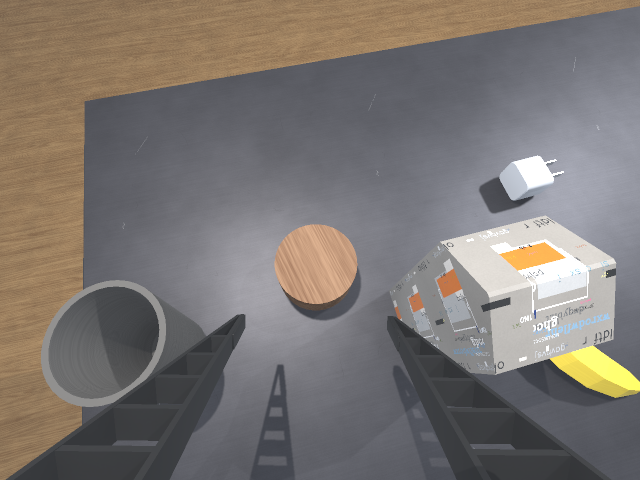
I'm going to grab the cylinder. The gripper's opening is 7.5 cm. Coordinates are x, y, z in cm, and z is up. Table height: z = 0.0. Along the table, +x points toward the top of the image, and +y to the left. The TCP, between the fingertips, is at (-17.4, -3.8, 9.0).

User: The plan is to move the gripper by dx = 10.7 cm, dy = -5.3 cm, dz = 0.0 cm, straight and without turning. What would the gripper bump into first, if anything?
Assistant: The carton
